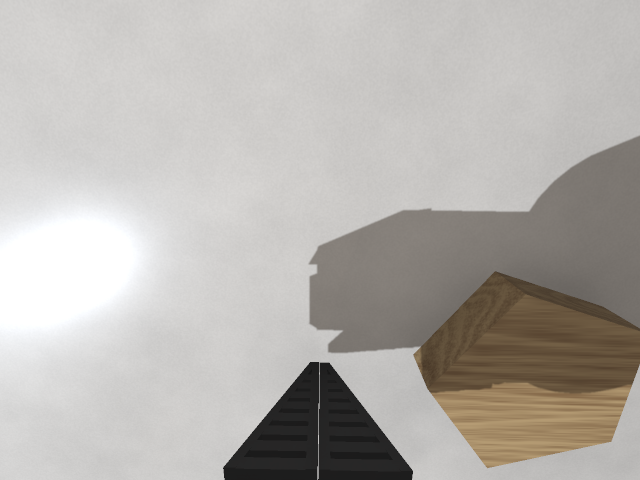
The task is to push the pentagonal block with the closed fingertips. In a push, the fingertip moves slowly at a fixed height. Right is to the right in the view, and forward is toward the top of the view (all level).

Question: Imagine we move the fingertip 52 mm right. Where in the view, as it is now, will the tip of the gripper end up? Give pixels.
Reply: [457, 368]

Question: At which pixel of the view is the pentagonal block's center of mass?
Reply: [523, 371]

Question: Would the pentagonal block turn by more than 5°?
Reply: No.
